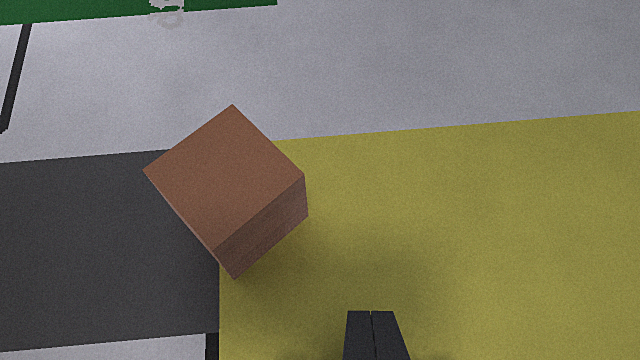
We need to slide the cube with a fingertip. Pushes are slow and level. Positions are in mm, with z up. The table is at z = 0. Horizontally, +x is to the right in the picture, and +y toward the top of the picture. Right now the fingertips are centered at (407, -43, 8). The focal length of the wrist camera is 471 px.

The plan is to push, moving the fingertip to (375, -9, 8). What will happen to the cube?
It slides along with almost no turn.
